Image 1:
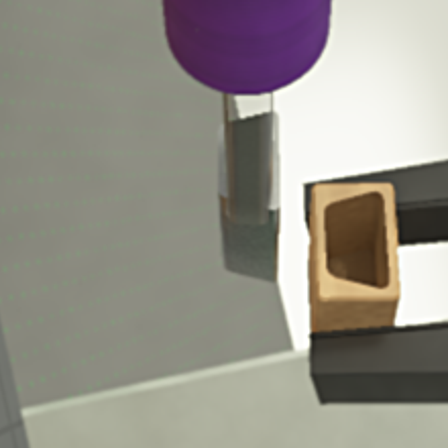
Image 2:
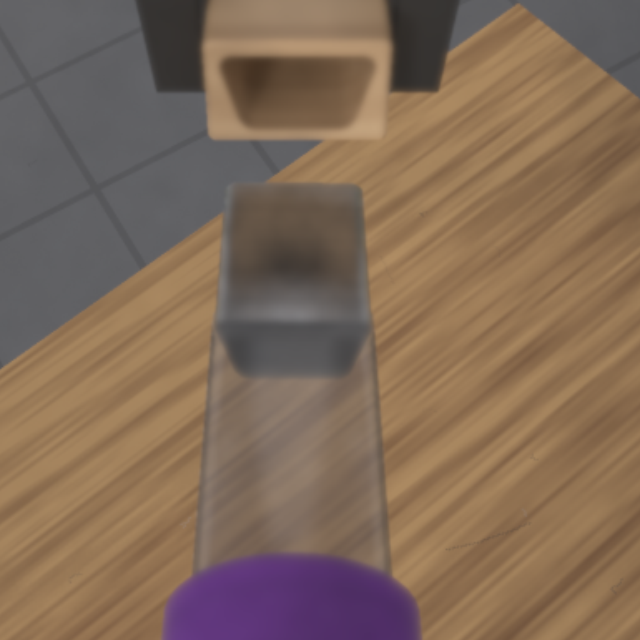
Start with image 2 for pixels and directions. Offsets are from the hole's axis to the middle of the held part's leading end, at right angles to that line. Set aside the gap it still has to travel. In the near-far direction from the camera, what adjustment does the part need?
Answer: Move it nearer the camera.
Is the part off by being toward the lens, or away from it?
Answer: Away from the lens, 14.3 mm.
